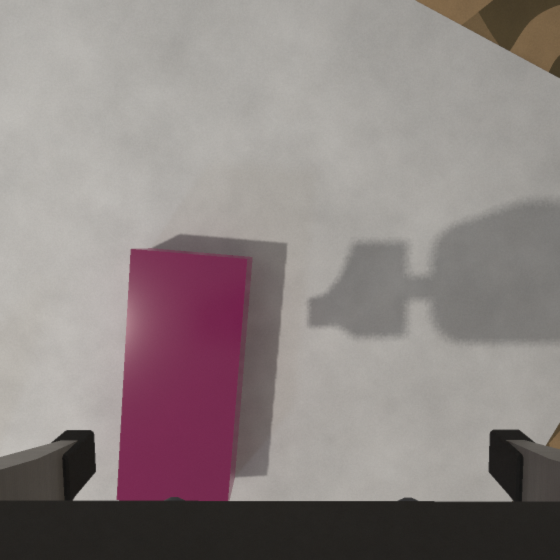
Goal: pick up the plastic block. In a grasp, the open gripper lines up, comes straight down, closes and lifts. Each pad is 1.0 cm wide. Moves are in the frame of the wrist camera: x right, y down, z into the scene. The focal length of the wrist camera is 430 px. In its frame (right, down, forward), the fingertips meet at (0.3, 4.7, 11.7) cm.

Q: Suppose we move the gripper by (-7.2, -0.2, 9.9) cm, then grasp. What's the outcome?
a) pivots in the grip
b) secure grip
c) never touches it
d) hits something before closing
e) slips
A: b

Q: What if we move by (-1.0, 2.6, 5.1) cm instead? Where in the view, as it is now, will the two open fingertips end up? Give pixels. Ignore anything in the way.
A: (126, 467) and (399, 467)
